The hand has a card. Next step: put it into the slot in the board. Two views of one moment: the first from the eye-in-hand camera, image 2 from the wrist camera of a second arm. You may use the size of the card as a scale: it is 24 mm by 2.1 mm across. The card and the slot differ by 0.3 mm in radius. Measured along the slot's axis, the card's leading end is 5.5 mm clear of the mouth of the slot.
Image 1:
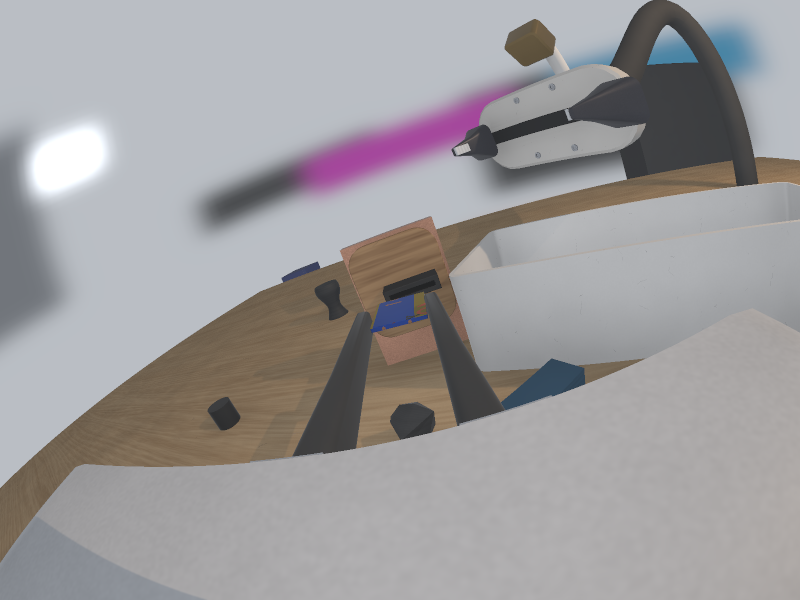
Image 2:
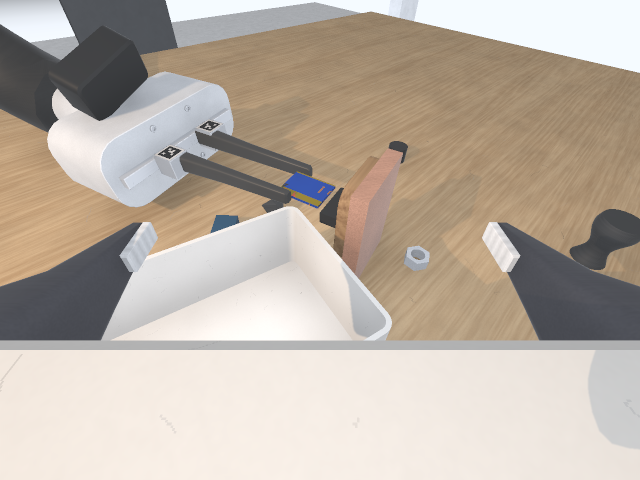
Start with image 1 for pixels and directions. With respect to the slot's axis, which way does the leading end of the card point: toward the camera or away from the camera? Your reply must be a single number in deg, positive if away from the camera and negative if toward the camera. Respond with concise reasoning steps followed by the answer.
If it were straight, the card would be seen about 17° from end-on
It's seen about 18° from end-on
Its tail end leans 18 - 17 = 1° away from the camera, so its leading end points toward the camera
So: -1
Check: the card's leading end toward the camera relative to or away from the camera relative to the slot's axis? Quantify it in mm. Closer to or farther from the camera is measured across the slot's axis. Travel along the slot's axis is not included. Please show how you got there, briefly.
Image 1: leading end at (401, 299), slot at (412, 290)
Image 2: leading end at (327, 197), slot at (330, 203)
Let g be the gap along the axis, d the offset away from image 1's camera, and s the offset to the right in image 1
s ≈ -5.9 mm
In image 1 it looks 3.7 mm out along the axis: 0.27 g + 0.96 d + 0.06 s = 3.7
In image 2 it looks 3.5 mm out along the axis: 0.95 g - 0.27 d + 0.17 s = 3.5
Solving: g = 5.5 mm, d = 2.7 mm
So: away, 2.7 mm
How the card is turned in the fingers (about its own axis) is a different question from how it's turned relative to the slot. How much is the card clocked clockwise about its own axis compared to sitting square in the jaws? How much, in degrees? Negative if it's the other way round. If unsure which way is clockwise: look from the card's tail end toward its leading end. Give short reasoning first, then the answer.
Across its leading end, its midline runs from (378, 305) to (424, 293)
Square in the fingers, that would run from (378, 305) to (424, 293)
So it's rolled about 0°
So: 0
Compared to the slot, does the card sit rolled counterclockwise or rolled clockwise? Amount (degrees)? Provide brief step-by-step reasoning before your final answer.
Across its leading end, its midline runs from (378, 305) to (424, 293)
Matched to the slot, that would run from (378, 307) to (424, 292)
So it's rolled about 4° clockwise
So: clockwise, 4°
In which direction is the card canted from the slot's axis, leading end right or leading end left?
right
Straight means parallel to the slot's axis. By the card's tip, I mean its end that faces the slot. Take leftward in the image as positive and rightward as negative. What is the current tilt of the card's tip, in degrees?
-2°
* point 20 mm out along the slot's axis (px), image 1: (413, 302)
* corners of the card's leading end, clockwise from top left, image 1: (377, 303), (424, 291), (425, 295), (379, 307)
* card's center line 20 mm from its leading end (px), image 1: (399, 313)
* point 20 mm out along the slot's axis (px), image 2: (303, 193)
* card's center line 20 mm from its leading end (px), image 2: (301, 187)
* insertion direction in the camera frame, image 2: [0.88, 0.37, -0.30]
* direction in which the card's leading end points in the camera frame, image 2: [0.86, 0.39, -0.33]
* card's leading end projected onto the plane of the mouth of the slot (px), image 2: (334, 199)
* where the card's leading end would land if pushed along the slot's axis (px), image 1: (401, 296)
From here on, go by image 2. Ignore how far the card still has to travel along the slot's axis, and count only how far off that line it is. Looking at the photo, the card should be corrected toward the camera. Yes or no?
Yes
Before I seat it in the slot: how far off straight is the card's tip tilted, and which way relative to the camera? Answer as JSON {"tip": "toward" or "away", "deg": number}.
{"tip": "toward", "deg": 2}
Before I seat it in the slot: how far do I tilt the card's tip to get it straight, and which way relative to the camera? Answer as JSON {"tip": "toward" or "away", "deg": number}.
{"tip": "away", "deg": 2}
